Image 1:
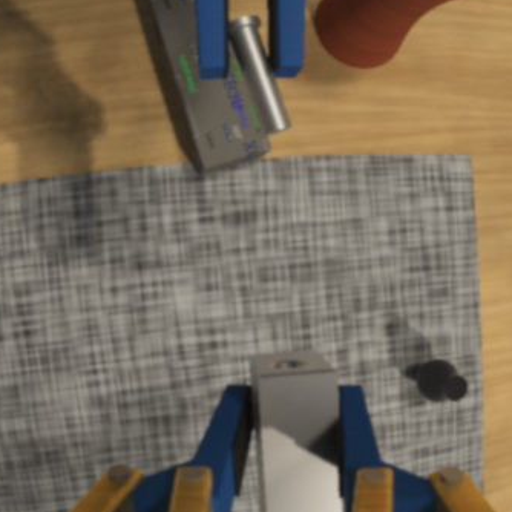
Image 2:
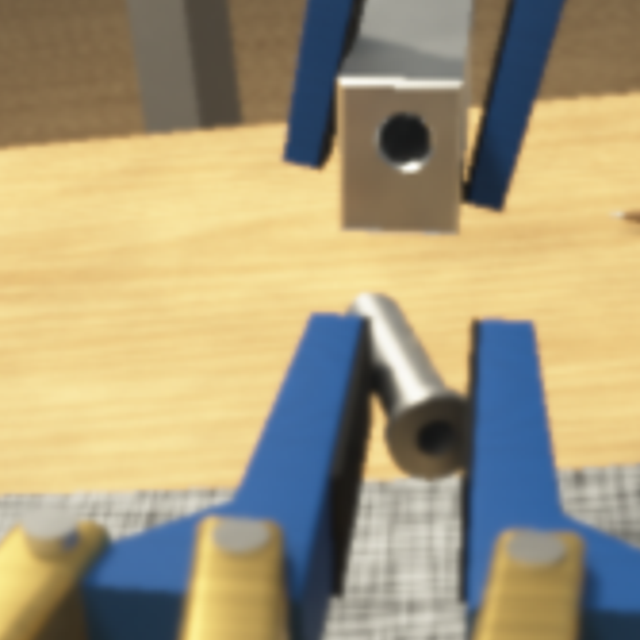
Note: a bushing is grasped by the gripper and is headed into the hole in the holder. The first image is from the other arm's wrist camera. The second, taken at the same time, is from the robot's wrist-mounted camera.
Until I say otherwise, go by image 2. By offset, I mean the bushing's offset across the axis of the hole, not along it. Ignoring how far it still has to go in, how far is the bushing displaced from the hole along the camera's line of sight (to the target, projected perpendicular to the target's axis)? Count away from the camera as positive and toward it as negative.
+2.0 mm
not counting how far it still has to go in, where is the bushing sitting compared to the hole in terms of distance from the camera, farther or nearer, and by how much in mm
farther, 2.0 mm
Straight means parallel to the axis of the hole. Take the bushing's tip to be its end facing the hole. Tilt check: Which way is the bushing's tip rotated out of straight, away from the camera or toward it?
The tip is rotated 5° away from the camera.
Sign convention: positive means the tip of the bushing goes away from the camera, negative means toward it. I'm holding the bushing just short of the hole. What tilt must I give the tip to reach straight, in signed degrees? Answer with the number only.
-5
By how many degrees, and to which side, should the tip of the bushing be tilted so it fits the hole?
17° to the right
